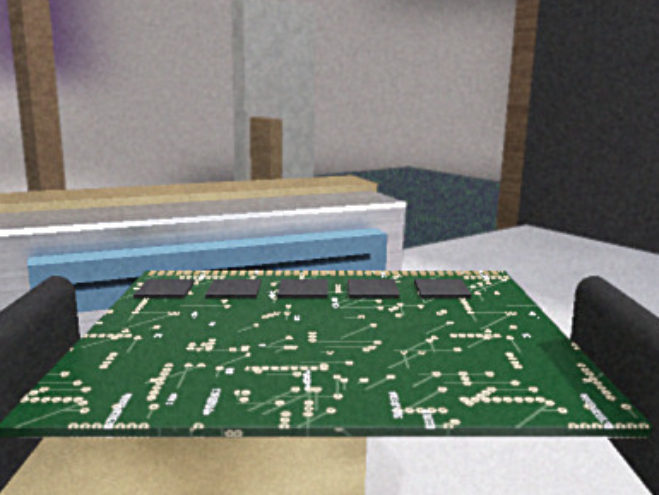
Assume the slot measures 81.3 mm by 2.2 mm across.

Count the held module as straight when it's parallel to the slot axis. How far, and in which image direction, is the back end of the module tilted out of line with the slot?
23° to the left
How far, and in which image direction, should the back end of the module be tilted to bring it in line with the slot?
23° to the right
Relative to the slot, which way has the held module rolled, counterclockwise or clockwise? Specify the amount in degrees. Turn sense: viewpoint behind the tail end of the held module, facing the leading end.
Counterclockwise, 1°
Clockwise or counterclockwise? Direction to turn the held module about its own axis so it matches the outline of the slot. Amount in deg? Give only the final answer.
Clockwise, 1°
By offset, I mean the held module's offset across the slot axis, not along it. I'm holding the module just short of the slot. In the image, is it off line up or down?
up
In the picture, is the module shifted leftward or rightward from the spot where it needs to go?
It's shifted rightward.
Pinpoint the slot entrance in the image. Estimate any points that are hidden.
[227, 271]
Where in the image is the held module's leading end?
[325, 273]
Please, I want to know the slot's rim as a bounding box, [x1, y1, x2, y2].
[60, 253, 366, 293]
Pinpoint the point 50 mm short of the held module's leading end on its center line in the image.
[325, 370]
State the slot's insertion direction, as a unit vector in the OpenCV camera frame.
[-0.39, -0.25, 0.88]
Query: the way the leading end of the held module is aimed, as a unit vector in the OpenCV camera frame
[0.00, -0.26, 0.97]
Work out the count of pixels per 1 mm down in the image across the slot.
3.8
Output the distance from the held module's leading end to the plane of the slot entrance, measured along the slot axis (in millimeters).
26 mm
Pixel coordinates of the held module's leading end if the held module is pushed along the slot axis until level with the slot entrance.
[286, 245]
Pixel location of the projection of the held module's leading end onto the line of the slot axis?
[258, 304]
